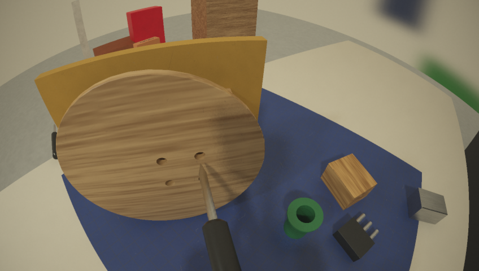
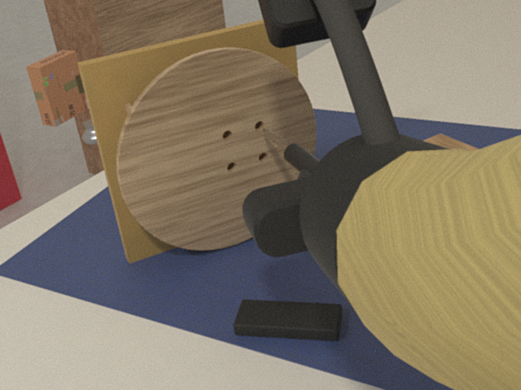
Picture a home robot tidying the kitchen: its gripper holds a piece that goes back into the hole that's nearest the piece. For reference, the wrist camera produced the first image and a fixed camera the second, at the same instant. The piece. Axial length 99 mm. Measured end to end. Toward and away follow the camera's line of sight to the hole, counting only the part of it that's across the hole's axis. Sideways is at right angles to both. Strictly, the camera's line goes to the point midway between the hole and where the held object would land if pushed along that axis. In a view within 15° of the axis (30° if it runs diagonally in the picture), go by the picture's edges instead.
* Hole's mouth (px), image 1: (200, 156)
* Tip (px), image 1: (200, 163)
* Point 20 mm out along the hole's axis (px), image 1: (204, 182)
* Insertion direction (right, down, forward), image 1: [-0.25, -0.67, 0.70]
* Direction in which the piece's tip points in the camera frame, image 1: [-0.27, -0.71, 0.65]
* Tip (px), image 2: (263, 129)
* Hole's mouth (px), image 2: (259, 126)
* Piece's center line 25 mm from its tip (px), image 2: (281, 143)
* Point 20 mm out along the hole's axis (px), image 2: (273, 135)
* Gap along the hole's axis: 0.6 cm
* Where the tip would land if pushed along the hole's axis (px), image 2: (259, 126)
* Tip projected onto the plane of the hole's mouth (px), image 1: (199, 156)

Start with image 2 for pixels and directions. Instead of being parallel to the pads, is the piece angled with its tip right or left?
Left

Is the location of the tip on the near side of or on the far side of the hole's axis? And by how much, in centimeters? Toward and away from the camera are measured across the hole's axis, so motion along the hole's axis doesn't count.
0.0 cm

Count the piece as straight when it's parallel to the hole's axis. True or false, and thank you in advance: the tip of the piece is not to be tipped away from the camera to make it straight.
False

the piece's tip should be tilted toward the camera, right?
no

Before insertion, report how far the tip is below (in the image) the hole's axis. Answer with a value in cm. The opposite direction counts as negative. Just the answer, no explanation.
0.0

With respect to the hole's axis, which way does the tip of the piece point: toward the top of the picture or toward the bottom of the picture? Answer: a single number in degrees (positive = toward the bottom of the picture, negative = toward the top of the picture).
-1.4
